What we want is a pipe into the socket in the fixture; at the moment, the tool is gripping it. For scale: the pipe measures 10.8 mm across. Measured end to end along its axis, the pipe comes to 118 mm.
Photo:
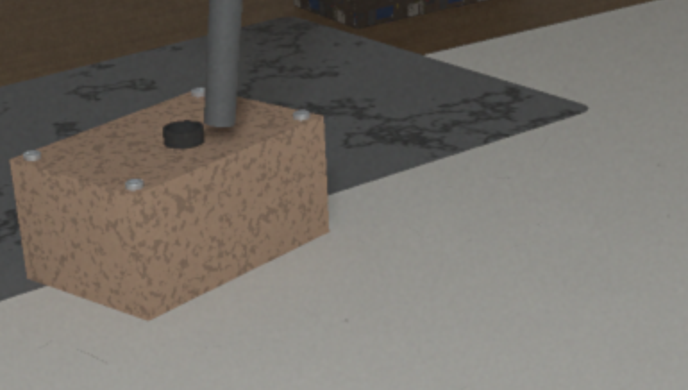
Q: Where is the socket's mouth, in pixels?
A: (182, 126)
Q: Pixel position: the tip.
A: (219, 123)
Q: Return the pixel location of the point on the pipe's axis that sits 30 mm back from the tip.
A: (224, 33)
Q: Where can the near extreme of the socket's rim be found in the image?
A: (183, 132)
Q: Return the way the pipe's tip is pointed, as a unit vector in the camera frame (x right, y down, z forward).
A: [-0.07, 0.92, 0.39]
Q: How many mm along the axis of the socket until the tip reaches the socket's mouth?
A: 2.3 mm
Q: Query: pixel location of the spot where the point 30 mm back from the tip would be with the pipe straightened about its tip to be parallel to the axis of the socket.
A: (212, 35)
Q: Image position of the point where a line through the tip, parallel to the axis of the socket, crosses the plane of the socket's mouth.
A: (219, 129)
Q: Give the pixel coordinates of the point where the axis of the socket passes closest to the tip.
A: (182, 120)
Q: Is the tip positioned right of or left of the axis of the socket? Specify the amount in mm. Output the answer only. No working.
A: right, 12.4 mm
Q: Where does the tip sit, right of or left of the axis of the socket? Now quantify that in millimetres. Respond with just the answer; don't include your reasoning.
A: right, 12.4 mm
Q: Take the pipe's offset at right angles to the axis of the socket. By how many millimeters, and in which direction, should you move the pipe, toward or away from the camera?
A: 6.1 mm away from the camera
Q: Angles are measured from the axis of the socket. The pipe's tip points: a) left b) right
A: a
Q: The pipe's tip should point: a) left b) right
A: b
